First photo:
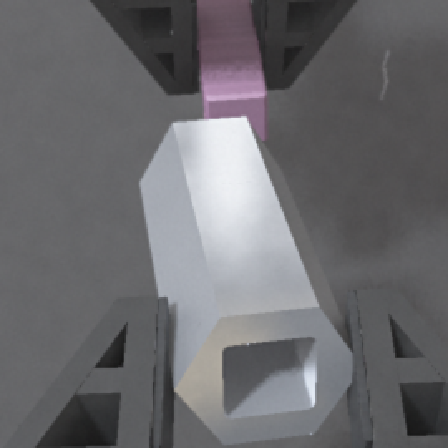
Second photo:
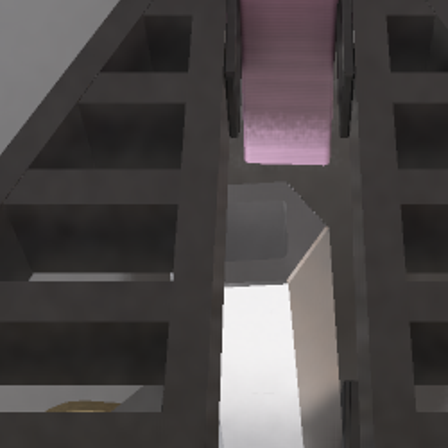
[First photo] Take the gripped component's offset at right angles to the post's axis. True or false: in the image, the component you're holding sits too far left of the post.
True
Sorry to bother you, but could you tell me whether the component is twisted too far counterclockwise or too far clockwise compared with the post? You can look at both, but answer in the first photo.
Clockwise
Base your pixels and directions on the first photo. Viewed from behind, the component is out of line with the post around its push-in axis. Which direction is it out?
Clockwise
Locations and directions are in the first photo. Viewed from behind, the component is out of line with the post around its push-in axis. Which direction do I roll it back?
Counterclockwise
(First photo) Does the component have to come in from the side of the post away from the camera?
No
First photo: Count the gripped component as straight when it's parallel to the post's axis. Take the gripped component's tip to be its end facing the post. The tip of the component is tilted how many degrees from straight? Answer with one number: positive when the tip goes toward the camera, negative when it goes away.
-11°
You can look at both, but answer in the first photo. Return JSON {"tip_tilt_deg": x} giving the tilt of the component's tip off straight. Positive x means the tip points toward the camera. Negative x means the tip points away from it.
{"tip_tilt_deg": -11}
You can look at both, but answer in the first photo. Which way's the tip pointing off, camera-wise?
Away from the camera.
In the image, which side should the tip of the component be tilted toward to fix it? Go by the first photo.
Right
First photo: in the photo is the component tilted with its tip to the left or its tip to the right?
left
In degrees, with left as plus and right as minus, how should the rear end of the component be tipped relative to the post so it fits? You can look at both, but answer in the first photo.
+5°
